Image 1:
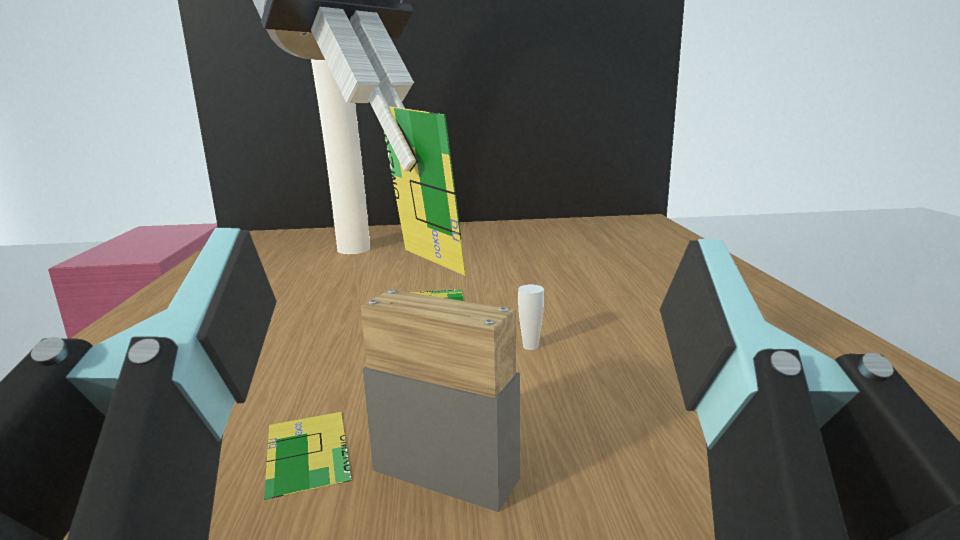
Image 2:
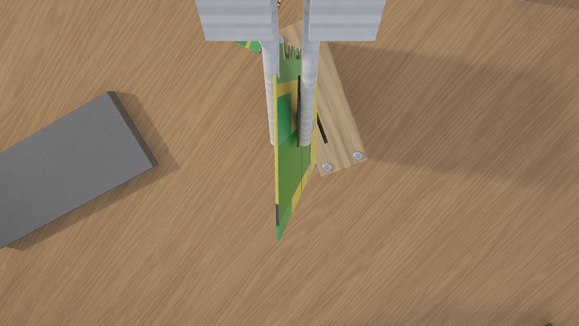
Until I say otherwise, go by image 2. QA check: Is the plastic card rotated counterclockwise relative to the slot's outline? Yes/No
No
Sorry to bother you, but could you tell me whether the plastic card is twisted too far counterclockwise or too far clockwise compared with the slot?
Clockwise
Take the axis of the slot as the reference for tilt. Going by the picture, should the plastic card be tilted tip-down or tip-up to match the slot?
tip-down
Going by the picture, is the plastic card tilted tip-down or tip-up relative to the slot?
tip-up
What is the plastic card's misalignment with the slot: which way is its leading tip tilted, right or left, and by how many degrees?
Right, 10 degrees
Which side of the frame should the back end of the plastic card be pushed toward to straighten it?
Right
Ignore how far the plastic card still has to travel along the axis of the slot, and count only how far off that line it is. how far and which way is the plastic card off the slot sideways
2 mm right
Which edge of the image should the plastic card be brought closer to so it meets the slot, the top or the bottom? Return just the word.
top
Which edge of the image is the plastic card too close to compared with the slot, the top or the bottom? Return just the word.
bottom
